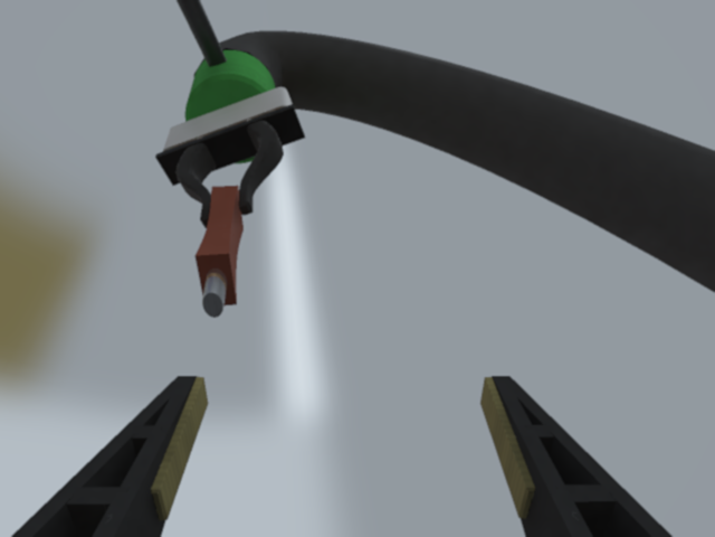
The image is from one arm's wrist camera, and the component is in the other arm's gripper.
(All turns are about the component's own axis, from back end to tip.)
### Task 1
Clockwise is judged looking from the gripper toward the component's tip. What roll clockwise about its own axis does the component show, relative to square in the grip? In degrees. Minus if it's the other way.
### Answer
-18
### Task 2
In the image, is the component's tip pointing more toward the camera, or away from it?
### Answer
toward
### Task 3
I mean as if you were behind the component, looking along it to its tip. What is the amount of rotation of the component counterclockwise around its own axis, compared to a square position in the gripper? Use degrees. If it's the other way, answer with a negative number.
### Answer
18
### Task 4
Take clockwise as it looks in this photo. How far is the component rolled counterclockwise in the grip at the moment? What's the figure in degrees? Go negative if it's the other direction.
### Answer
-18
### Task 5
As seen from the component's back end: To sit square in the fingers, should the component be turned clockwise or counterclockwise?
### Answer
clockwise
